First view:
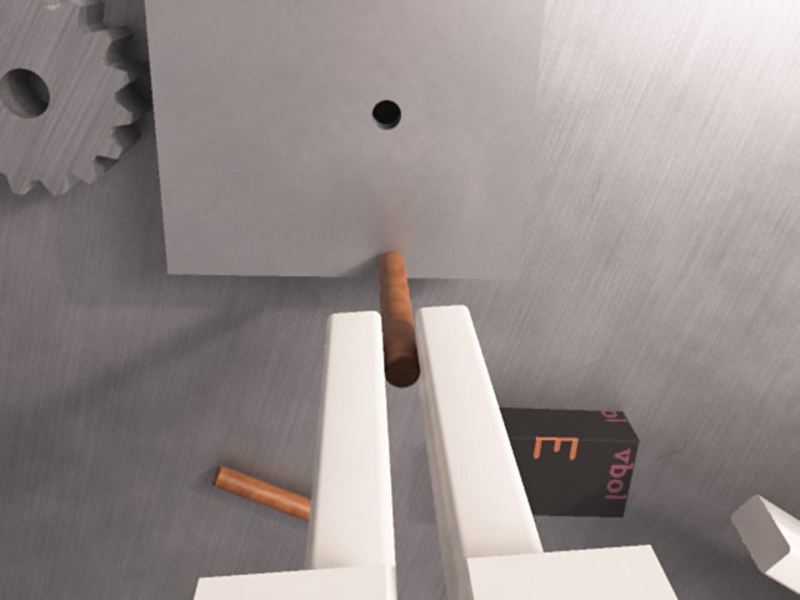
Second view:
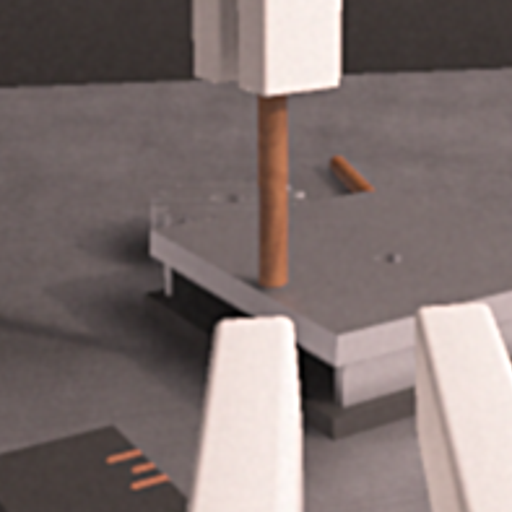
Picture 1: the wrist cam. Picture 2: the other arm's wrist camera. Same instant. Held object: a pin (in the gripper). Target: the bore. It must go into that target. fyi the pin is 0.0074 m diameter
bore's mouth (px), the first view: [386, 115]
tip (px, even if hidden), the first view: [391, 263]
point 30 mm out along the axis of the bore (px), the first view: [390, 139]
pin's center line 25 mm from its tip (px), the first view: [394, 298]
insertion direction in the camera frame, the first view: [-0.05, -0.39, 0.92]
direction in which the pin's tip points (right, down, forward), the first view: [-0.05, -0.39, 0.92]
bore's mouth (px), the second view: [389, 258]
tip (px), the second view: [272, 283]
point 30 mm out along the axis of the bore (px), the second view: [393, 153]
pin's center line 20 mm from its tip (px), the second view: [272, 208]
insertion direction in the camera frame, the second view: [-0.02, 0.93, 0.36]
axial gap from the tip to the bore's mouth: 1 mm
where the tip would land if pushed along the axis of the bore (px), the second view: [272, 287]
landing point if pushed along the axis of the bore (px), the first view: [390, 261]
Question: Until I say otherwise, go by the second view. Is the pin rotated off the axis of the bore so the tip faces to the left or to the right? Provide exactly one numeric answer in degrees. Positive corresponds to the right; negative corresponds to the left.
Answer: 0
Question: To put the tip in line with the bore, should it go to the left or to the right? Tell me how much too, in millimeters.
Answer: 31 mm right
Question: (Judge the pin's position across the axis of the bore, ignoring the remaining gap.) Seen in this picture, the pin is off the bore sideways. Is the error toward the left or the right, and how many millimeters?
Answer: Toward the left, 31 mm
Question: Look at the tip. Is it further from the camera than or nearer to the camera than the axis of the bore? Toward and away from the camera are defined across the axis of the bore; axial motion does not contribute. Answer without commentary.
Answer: nearer
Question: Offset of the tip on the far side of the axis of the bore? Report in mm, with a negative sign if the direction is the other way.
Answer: -25
